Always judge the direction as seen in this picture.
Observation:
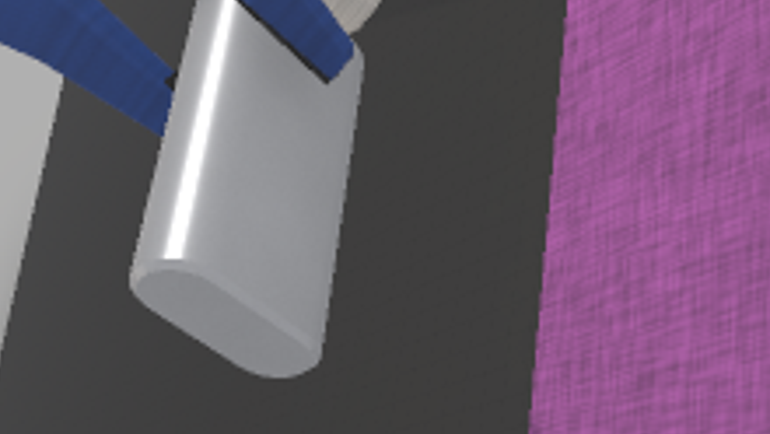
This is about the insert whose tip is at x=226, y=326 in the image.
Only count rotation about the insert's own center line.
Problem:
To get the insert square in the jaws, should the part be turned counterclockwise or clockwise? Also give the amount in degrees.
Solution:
counterclockwise, 16°
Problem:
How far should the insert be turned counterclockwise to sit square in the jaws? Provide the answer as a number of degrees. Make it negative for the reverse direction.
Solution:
16
